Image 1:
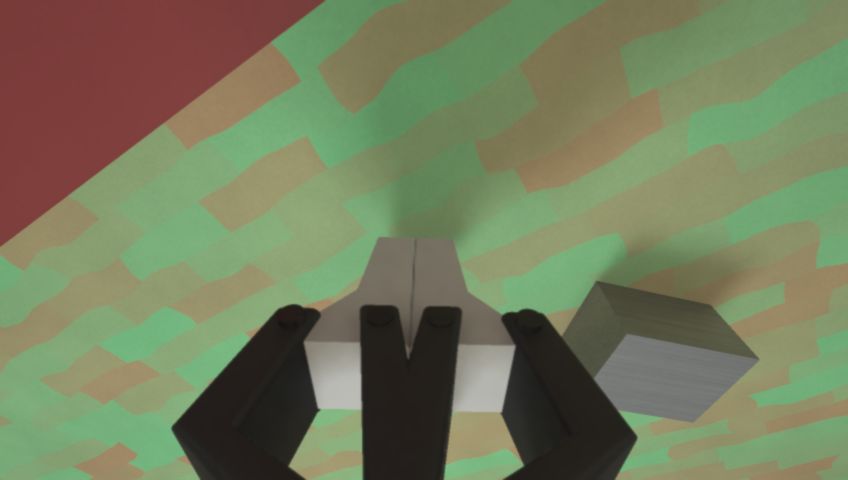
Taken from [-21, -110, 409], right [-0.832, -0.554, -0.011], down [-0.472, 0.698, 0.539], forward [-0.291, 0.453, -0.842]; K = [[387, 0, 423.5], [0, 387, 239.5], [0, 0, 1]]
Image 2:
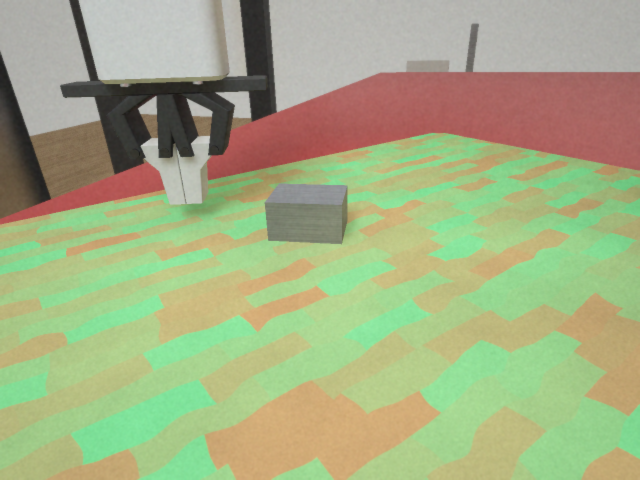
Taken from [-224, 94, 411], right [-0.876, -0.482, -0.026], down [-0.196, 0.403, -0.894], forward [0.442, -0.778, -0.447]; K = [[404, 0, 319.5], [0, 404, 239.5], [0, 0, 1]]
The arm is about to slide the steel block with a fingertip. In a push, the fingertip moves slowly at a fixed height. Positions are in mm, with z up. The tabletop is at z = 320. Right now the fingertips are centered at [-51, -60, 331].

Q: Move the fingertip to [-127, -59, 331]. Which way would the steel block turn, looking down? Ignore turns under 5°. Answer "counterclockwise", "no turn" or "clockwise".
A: counterclockwise

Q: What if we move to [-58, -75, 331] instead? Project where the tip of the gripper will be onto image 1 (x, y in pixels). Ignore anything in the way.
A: [472, 241]

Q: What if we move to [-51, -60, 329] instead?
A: [415, 265]
